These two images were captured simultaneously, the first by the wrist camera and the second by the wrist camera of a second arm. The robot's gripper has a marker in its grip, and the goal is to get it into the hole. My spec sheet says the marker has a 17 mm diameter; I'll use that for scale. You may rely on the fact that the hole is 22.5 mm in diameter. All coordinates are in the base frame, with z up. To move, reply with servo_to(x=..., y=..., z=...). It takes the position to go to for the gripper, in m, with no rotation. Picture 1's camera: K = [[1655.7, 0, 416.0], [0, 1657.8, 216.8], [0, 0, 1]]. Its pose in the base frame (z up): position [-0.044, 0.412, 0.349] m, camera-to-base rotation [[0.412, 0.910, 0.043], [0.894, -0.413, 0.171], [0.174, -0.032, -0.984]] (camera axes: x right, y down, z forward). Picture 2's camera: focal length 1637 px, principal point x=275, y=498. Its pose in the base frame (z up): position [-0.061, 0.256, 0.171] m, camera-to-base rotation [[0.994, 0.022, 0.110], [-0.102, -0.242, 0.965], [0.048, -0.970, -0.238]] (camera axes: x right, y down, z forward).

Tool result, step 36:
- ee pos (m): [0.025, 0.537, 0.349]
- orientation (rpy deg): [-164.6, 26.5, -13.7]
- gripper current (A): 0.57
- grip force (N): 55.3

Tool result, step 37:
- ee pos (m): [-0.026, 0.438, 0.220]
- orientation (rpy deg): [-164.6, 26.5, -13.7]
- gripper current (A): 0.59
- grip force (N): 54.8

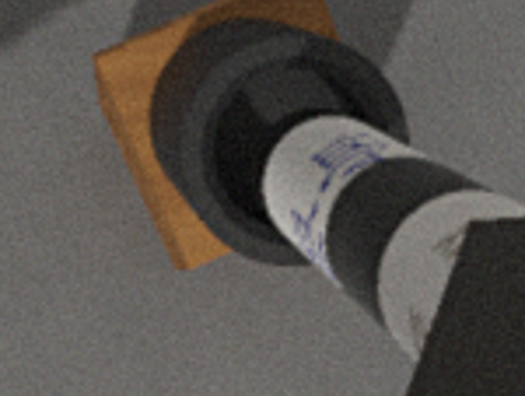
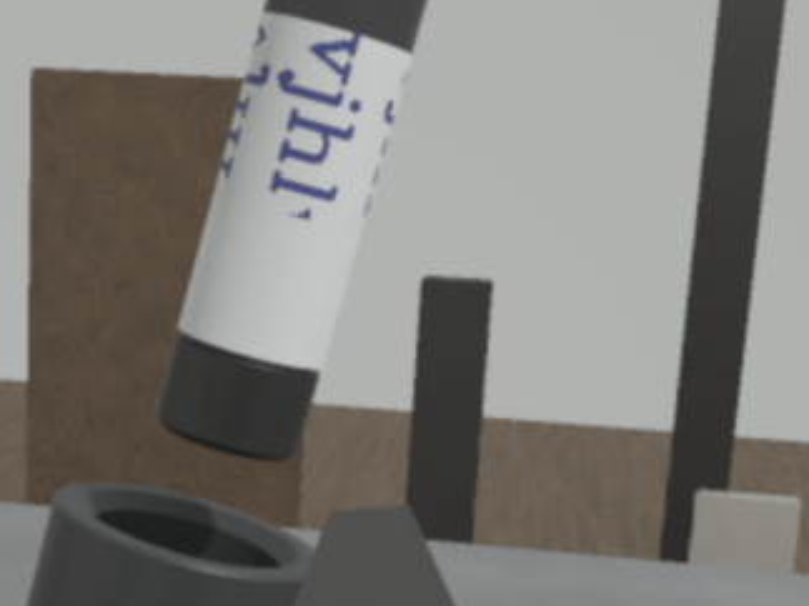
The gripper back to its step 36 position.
servo_to(x=0.025, y=0.537, z=0.349)

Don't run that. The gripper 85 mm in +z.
servo_to(x=-0.026, y=0.438, z=0.305)
